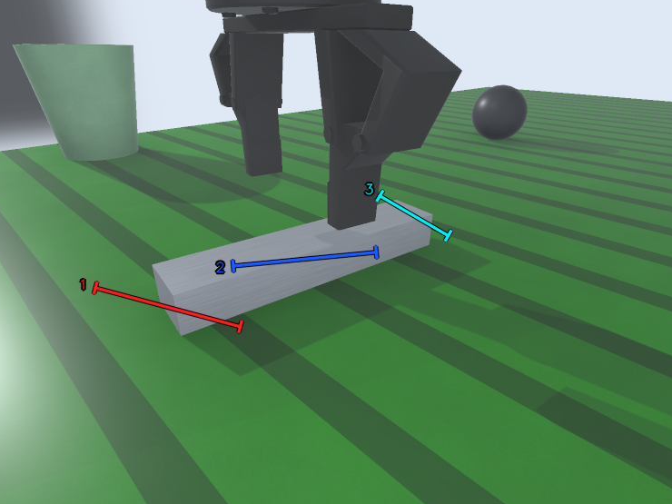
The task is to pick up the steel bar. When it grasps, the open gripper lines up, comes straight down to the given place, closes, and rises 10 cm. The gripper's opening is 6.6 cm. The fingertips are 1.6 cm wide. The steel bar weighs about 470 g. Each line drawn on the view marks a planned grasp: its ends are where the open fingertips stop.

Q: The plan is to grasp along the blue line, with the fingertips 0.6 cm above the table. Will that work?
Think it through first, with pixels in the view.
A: Open fingertips: [233, 266] and [376, 252]
Way in: a finger hits the steel bar at [377, 231].
Answer: No
